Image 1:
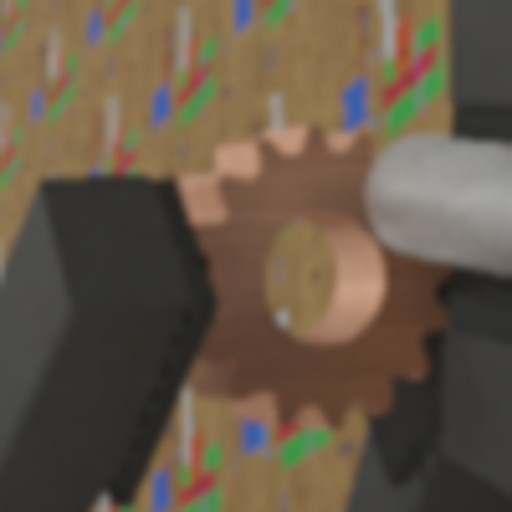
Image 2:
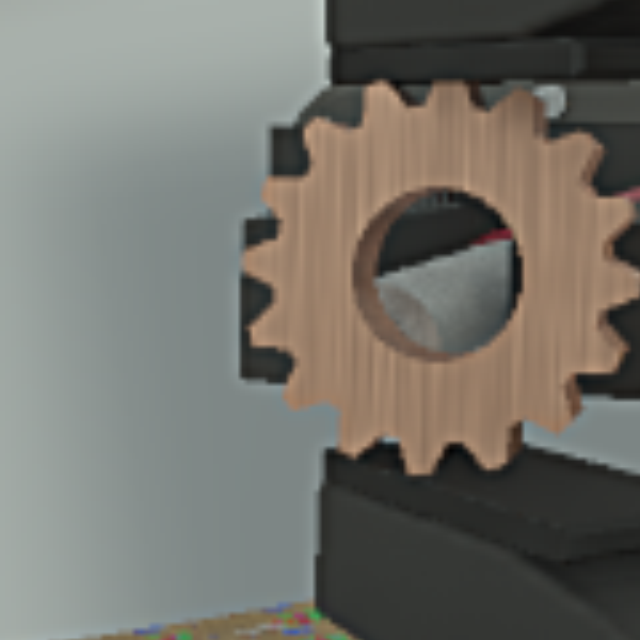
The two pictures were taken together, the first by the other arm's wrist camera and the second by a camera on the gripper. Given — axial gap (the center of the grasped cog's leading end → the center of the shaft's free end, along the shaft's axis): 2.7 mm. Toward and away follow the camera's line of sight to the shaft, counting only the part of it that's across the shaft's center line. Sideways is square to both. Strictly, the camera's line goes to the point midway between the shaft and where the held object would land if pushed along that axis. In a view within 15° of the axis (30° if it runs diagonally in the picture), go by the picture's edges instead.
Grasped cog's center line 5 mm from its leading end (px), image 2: [443, 273]
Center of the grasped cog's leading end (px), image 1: [325, 278]
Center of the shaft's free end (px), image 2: [366, 354]
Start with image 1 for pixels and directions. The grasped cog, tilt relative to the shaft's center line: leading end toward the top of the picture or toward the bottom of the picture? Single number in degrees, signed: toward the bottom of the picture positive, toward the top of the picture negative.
-6
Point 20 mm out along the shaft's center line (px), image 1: [304, 178]
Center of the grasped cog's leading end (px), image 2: [456, 271]
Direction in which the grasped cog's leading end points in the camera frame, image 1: [0.29, -0.15, -0.95]
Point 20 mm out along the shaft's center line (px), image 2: [261, 397]
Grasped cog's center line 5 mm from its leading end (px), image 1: [296, 277]
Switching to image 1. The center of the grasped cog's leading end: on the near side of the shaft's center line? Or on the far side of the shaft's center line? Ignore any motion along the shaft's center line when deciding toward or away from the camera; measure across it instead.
Near side
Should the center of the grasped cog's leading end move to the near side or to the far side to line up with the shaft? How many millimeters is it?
4 mm to the far side
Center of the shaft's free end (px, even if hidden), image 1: [409, 193]
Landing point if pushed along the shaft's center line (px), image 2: [466, 267]
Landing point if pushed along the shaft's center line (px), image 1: [340, 282]
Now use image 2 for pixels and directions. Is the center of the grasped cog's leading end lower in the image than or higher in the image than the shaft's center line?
Higher
